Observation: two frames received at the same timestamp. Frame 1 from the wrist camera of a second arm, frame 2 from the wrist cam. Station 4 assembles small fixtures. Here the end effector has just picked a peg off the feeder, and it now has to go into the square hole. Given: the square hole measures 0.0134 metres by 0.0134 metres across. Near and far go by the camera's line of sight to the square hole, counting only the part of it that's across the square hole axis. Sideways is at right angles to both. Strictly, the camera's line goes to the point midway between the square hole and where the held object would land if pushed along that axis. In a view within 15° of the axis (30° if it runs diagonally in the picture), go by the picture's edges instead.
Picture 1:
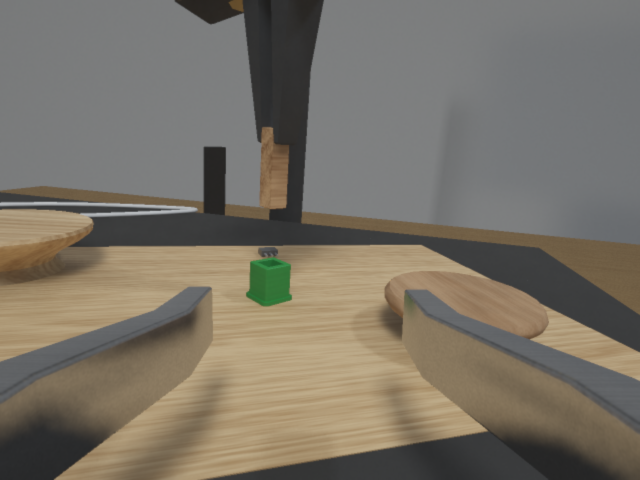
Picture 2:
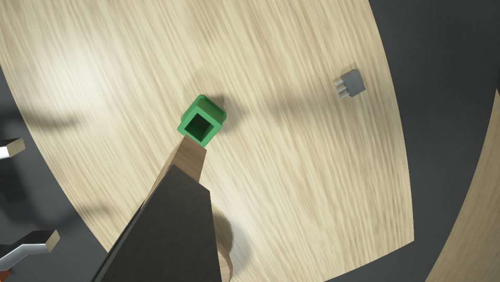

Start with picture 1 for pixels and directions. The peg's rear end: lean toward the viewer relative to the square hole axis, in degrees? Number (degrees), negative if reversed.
0
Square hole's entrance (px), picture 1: (270, 262)
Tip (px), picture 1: (272, 207)
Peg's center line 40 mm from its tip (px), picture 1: (275, 146)
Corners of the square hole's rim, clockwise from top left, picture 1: (257, 261), (272, 259), (284, 263), (268, 266)
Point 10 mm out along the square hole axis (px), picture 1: (271, 248)
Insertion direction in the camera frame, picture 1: [-0.07, 0.97, 0.23]
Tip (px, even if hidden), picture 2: (188, 151)
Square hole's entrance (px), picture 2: (199, 127)
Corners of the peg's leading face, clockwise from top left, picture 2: (186, 134), (205, 149), (191, 166), (172, 152)
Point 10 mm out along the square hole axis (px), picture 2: (197, 132)
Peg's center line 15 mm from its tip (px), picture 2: (183, 164)
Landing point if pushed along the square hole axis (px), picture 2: (198, 127)
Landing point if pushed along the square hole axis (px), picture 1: (270, 262)
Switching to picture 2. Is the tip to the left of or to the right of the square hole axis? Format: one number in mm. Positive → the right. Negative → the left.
-0.3
